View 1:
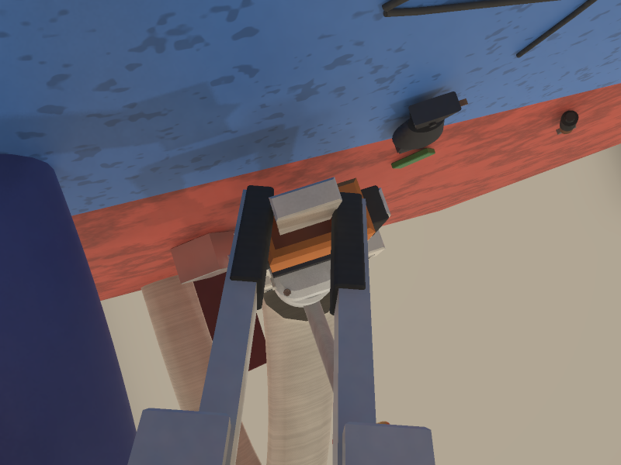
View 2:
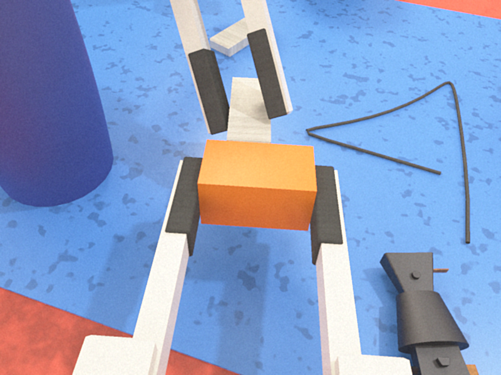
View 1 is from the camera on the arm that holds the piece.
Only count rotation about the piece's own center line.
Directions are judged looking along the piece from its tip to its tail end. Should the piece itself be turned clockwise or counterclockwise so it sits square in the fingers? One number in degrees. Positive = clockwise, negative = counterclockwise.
-22
